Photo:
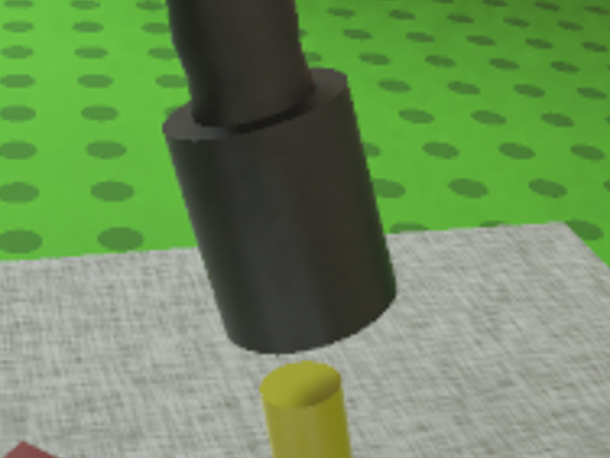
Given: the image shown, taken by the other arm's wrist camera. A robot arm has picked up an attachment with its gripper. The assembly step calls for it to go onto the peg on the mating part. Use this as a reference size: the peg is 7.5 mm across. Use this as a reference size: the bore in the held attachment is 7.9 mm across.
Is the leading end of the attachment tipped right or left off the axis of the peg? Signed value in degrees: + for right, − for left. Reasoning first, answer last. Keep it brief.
Leading end at (311, 308)
20 mm back along its center line: (251, 91)
If it were straight, that would be at (284, 89)
The difference has a component of 32.8 px left
At about 12.46 px/mm, that's 32.8 / 12.46 = 2.6 mm
Its back end leans asin(2.6 / 20) = 7° that way, so its leading end points right
Answer: 7
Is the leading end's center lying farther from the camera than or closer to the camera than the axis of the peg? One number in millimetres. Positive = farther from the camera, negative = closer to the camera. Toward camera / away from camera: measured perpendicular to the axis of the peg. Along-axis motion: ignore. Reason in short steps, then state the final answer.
Leading end at (311, 308), peg at (300, 384)
Gap along the axis ≈ 7.0 mm
Pushed straight on, it lands at (321, 375)
Its miss has a component of 5.5 px farther from the camera
Scale that way ≈ 6.13 px/mm
Offset = 5.5 / 6.13 = 0.9 mm
Answer: 0.9
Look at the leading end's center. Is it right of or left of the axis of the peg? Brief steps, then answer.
Leading end at (311, 308), peg at (300, 384)
Gap along the axis ≈ 7.0 mm
Pushed straight on, it lands at (321, 375)
Its miss has a component of 21.8 px right
Scale that way ≈ 11.12 px/mm
Offset = 21.8 / 11.12 = 2.0 mm
Answer: Right
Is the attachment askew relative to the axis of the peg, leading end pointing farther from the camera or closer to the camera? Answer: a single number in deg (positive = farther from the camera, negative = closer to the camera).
-3
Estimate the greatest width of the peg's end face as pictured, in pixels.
83 px
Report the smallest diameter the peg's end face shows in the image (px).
46 px
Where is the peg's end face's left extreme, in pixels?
(259, 390)
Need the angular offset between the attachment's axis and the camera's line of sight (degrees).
64°
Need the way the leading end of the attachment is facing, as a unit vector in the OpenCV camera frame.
[0.15, 0.88, 0.46]
